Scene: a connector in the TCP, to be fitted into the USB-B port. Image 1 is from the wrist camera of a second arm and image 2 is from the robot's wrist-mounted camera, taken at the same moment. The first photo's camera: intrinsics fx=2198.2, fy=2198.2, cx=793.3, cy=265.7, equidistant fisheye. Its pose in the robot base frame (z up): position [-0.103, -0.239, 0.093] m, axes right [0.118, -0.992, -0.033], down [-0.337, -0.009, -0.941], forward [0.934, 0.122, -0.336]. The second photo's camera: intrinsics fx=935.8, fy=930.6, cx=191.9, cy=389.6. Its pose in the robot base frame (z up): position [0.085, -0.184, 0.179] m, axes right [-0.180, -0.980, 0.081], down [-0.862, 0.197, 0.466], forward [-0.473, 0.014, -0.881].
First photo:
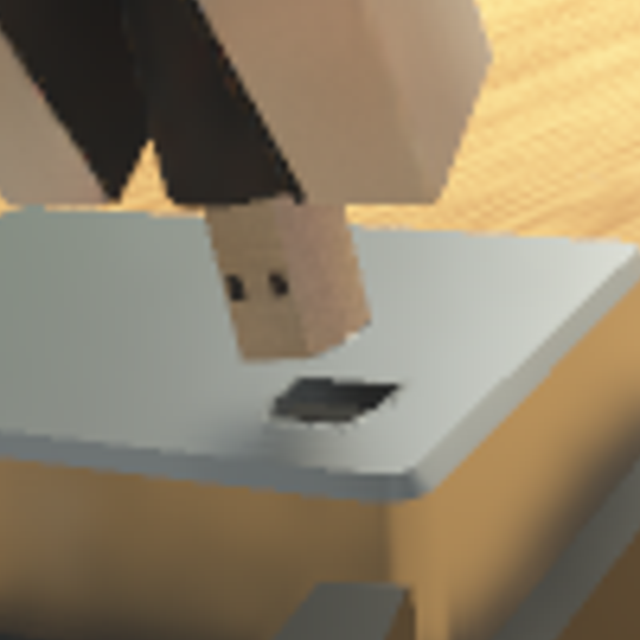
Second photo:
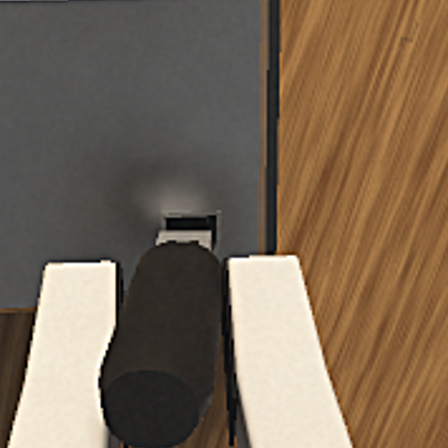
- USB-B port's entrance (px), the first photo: (328, 401)
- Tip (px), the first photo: (301, 344)
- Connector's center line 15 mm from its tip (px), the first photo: (251, 141)
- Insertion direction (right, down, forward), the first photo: [0.03, 0.94, 0.34]
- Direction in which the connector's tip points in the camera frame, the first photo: [0.17, 0.94, 0.28]
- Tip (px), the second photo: (186, 253)
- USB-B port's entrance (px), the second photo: (191, 238)
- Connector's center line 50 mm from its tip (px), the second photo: (152, 401)
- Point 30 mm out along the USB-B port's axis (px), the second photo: (209, 310)
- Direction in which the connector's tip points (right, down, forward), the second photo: [0.07, -0.46, 0.88]
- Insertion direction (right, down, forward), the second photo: [-0.08, -0.47, 0.88]
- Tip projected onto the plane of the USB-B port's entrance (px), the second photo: (184, 243)
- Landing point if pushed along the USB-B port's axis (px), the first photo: (308, 404)
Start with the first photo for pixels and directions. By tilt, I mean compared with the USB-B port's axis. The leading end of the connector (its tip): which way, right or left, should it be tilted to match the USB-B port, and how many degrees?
Left, 7°
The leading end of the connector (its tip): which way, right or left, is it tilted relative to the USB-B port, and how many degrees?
Right, 7°
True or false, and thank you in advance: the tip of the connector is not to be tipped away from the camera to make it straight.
False
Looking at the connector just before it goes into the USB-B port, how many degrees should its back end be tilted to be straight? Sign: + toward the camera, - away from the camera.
+5°
